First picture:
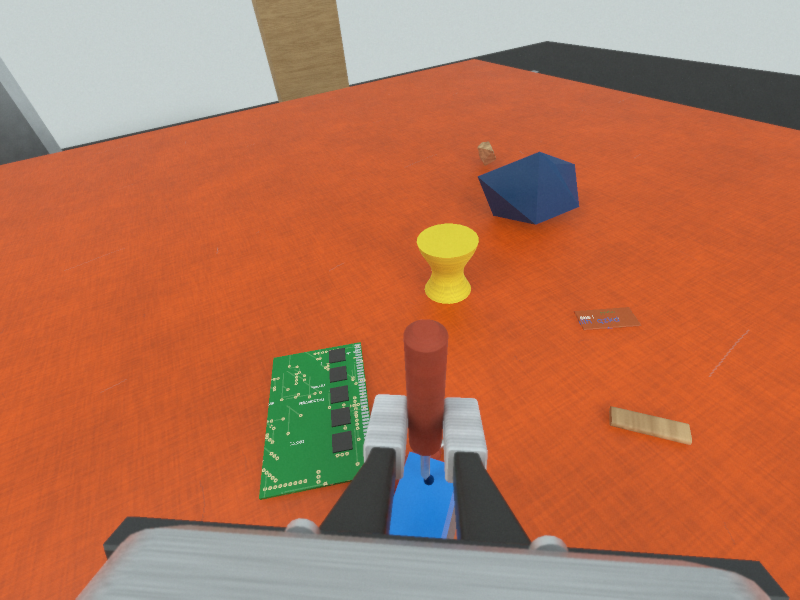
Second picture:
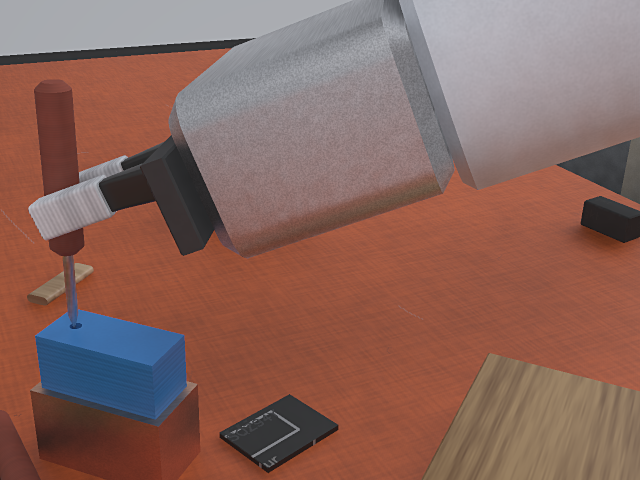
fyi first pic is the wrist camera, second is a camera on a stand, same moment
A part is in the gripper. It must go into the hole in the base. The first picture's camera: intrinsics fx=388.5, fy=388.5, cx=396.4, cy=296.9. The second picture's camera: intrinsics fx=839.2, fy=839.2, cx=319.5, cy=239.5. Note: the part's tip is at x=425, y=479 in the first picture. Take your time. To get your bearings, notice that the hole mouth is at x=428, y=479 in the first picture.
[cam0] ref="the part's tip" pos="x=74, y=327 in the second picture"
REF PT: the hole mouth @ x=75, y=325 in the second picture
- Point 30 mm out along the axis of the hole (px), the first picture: x=425, y=434
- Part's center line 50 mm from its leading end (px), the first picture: x=425, y=394
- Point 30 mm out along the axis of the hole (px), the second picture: x=66, y=235
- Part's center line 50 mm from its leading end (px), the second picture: x=60, y=168
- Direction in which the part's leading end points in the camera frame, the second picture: [-0.03, 0.92, 0.38]
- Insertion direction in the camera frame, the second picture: [-0.03, 0.91, 0.42]
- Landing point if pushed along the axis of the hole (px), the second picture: x=74, y=328
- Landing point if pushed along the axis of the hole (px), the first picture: x=425, y=479
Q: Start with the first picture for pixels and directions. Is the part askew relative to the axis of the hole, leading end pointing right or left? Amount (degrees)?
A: Left, 2°
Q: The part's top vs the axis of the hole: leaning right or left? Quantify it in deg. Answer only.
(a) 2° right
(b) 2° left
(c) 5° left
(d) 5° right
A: a
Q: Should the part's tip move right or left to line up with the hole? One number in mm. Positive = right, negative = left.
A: 1.2
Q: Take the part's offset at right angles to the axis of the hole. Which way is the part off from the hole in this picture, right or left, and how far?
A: Left, 1.2 mm
